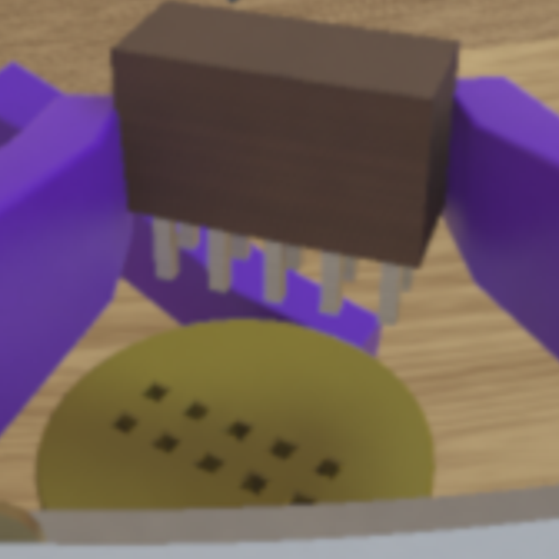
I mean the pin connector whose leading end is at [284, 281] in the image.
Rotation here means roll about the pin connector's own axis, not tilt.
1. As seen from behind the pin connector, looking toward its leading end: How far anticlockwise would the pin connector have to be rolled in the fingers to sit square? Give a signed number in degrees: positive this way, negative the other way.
21
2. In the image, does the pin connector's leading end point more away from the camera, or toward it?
Away
